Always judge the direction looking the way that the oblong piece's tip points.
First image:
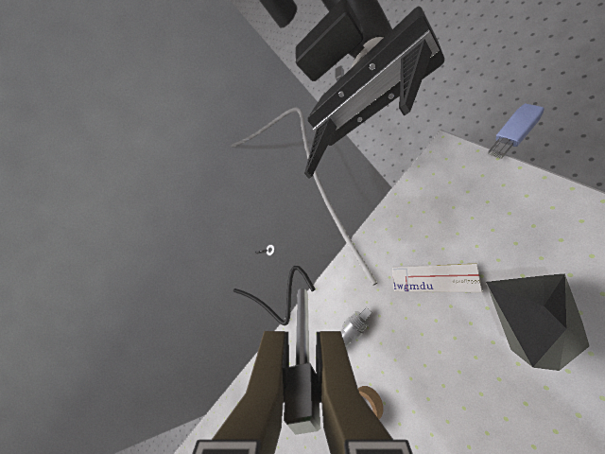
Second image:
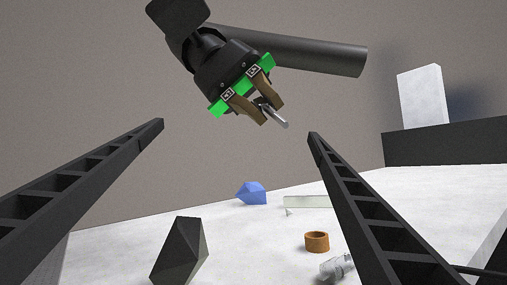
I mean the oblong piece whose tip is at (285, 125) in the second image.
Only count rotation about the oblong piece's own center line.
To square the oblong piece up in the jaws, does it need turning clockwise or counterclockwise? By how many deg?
20 degrees clockwise
